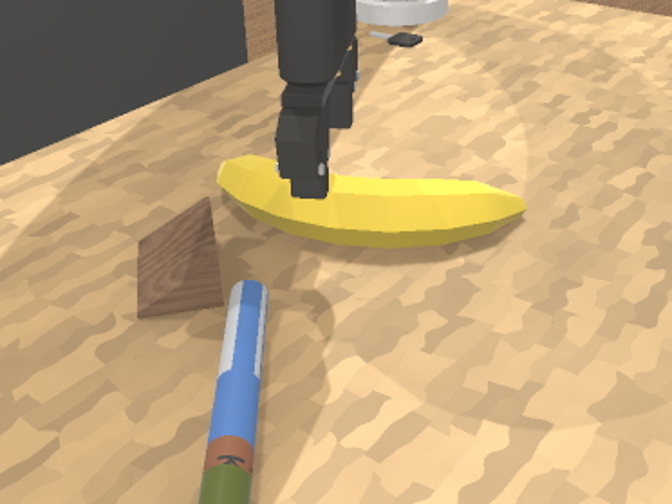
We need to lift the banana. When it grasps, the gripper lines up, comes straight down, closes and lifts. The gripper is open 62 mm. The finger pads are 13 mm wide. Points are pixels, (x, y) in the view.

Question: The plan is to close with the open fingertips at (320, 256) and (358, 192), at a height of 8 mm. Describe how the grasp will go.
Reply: It's held firmly, and lifts cleanly.
